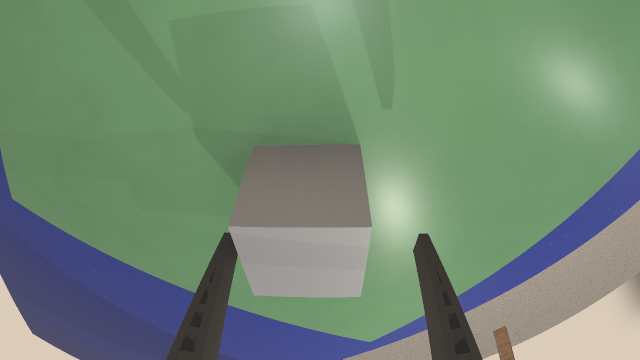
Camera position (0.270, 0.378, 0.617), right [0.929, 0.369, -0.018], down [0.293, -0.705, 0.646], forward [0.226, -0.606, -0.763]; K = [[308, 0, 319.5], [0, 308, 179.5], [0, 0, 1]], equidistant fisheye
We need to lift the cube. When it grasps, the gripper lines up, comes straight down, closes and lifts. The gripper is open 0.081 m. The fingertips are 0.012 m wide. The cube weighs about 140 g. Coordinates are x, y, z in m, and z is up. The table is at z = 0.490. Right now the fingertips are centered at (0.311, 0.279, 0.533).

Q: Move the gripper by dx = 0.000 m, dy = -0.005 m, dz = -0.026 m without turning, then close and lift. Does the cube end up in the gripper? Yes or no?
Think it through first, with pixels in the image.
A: Open fingertips: (244, 207) and (400, 208)
Their height above the table: 0.017 m
Way in: clear.
The fingers overlap it by 0.036 m from their tips.
Width at the pads: 0.053 m
Once gripped, the pads press on it head-on.
Weight: about 140 g
Center of mass: (306, 222), 0.001 m horizontally from the middle of where it's gripped
The pads can hold that.
Answer: Yes
